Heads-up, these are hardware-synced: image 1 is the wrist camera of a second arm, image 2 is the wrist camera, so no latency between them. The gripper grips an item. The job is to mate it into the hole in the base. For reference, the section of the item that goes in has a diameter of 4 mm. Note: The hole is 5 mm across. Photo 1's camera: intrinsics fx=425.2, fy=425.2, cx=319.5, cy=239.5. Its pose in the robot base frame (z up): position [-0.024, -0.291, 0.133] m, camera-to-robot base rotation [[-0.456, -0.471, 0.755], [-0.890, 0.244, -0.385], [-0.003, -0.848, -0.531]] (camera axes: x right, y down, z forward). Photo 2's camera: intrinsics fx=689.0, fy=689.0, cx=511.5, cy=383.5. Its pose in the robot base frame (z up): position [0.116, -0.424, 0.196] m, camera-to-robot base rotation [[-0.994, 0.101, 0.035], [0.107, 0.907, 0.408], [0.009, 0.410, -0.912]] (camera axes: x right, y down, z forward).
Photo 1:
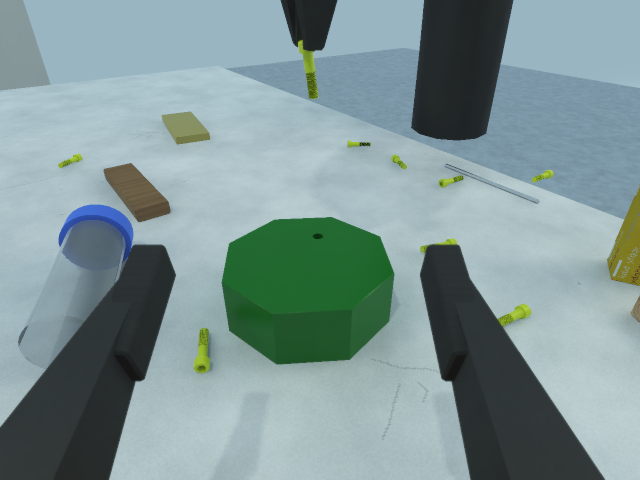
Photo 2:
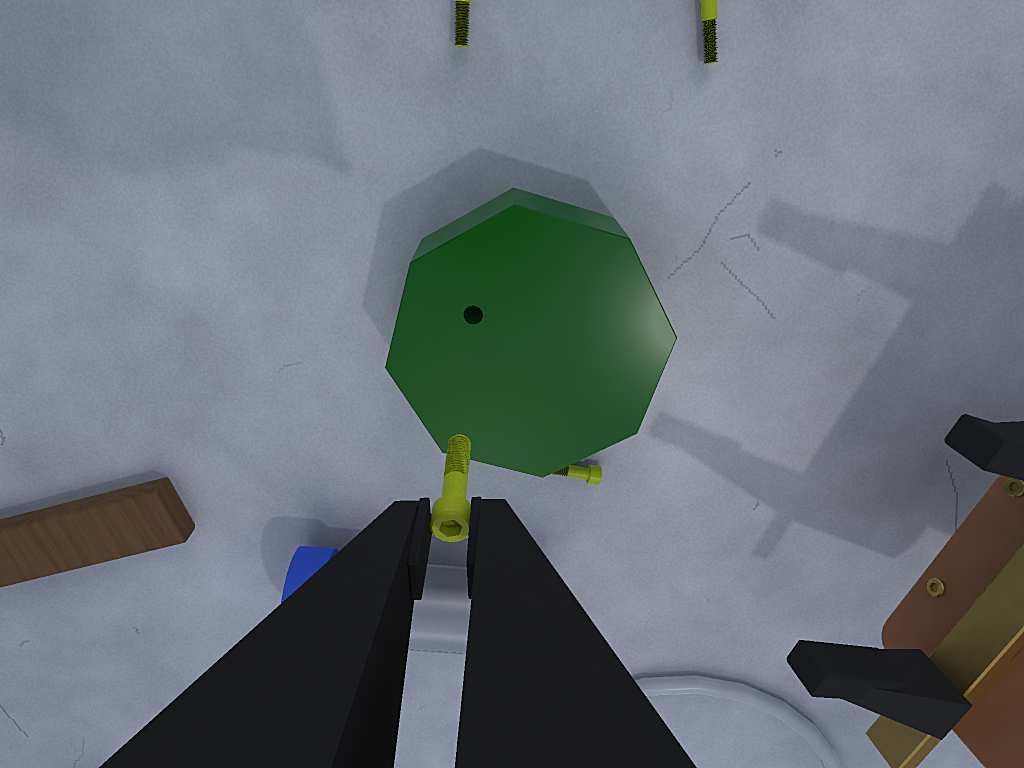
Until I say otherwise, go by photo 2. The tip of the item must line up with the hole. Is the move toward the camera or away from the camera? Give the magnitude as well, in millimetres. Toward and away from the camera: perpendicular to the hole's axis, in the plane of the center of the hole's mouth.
toward, 1.5 mm
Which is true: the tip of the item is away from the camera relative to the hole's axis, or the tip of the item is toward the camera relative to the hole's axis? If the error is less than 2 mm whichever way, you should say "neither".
neither
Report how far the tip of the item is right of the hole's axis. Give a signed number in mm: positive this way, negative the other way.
+0.5
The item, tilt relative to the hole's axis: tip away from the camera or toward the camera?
toward
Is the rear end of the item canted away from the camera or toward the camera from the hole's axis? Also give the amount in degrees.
away, 7.5 degrees
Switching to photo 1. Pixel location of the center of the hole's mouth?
(317, 236)
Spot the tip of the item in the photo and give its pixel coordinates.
(313, 97)
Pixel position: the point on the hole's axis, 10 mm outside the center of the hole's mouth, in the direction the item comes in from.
(317, 217)
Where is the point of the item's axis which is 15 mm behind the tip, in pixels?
(308, 57)
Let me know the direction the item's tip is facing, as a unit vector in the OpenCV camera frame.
[0.13, 0.82, 0.56]
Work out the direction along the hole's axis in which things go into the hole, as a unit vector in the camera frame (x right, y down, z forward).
[0.00, 0.85, 0.53]
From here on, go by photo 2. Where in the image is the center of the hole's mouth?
(473, 315)
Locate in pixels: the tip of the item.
(459, 443)
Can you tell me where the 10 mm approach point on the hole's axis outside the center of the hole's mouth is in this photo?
(471, 328)
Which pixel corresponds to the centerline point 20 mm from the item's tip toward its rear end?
(451, 524)
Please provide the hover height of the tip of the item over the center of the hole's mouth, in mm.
64.6 mm
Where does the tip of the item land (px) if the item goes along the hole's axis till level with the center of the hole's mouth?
(474, 320)
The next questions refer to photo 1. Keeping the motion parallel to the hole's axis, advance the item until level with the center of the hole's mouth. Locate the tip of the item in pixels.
(315, 237)
